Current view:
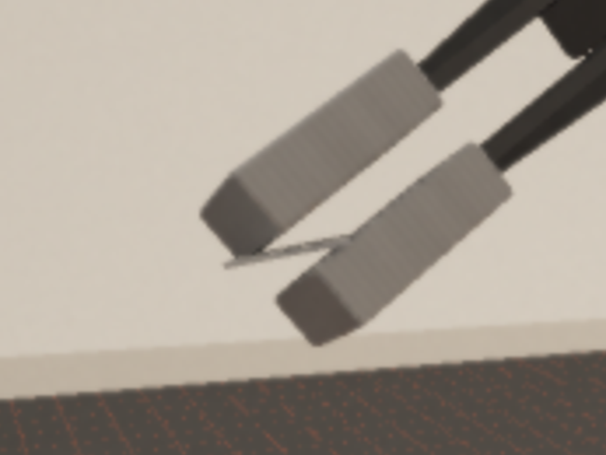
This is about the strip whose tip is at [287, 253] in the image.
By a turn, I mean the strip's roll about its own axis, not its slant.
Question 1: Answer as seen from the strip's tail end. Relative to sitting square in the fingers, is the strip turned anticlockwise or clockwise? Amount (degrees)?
Anticlockwise, 27°

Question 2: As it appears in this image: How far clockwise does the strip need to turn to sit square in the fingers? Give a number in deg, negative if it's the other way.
-27
